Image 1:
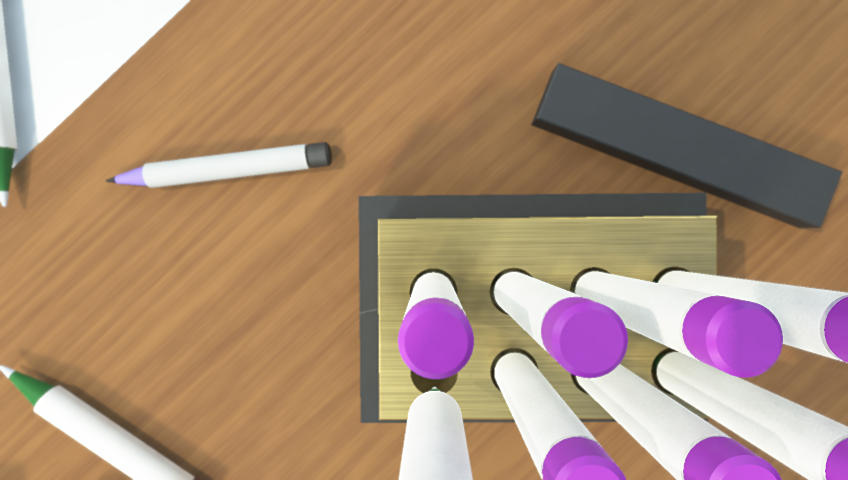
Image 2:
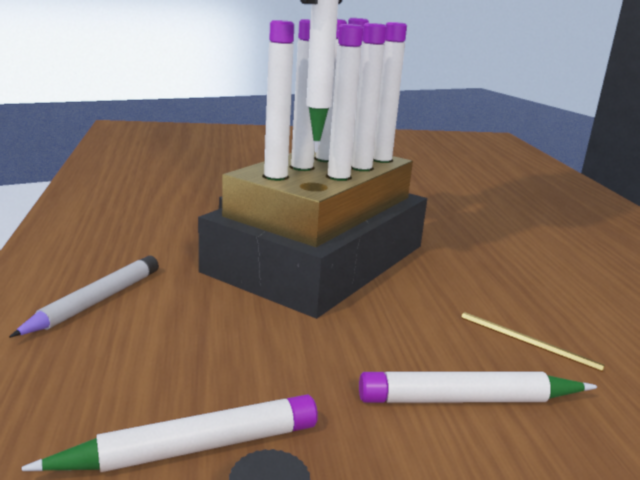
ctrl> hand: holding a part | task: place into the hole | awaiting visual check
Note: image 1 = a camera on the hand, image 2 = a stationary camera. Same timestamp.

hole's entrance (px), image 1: [434, 372]
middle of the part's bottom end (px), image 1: [434, 389]
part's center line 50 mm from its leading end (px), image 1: [435, 475]
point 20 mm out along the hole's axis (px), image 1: [434, 392]
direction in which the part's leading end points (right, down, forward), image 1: [0.02, 0.00, 1.00]
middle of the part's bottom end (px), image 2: [316, 152]
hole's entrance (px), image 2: [313, 186]
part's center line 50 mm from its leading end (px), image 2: [322, 41]
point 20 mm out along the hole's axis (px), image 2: [316, 146]
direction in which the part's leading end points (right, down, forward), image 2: [-0.06, 0.92, 0.40]
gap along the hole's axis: 17 mm
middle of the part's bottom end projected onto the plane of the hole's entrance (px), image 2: [313, 186]
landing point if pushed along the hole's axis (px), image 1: [434, 372]
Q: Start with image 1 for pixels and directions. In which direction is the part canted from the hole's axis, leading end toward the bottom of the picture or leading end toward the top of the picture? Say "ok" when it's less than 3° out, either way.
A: ok
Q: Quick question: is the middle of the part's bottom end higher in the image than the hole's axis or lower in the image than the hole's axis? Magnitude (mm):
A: 0 mm
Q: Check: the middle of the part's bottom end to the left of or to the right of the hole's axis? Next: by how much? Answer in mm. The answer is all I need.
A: 0 mm
